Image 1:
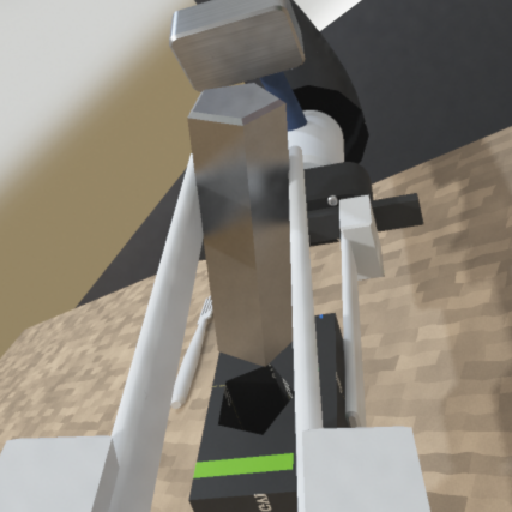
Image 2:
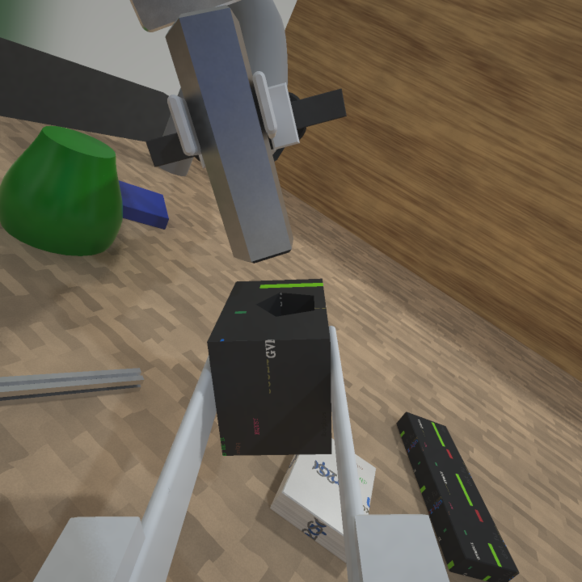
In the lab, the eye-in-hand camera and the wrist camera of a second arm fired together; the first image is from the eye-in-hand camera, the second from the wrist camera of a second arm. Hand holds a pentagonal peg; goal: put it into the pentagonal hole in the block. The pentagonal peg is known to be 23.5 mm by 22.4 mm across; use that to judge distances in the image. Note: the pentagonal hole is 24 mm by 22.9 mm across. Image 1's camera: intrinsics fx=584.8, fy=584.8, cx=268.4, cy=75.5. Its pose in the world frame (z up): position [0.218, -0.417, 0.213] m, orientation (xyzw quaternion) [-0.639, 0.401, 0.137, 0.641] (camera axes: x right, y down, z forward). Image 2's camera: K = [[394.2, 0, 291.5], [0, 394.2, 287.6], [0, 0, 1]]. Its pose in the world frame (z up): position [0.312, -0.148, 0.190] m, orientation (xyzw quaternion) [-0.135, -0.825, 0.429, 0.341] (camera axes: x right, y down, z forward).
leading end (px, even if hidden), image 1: [257, 335]
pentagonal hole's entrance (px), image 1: [254, 398]
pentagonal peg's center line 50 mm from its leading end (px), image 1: [242, 186]
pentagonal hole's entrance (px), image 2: [288, 303]
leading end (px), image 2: [266, 252]
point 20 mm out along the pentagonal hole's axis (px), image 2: [285, 253]
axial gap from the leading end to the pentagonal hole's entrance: 2.1 cm
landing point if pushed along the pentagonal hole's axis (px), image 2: [270, 306]
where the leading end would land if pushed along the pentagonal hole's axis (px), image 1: [276, 388]
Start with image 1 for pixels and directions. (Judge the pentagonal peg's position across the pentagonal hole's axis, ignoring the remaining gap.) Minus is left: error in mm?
7 mm
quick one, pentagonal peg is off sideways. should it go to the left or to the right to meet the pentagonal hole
to the left
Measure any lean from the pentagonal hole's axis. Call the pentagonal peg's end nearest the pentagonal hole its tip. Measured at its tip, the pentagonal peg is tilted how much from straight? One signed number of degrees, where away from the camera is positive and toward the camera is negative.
+4°
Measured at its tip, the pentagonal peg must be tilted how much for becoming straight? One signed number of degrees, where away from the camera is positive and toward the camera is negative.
-4°
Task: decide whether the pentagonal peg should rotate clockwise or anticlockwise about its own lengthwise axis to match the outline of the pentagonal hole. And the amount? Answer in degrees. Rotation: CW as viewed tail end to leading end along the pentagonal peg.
anticlockwise, 1 degree
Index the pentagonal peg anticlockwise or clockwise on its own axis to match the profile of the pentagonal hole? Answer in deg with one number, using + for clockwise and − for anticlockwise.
-1
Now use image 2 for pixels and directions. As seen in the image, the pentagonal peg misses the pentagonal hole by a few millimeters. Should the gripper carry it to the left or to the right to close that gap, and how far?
To the right, 7 mm
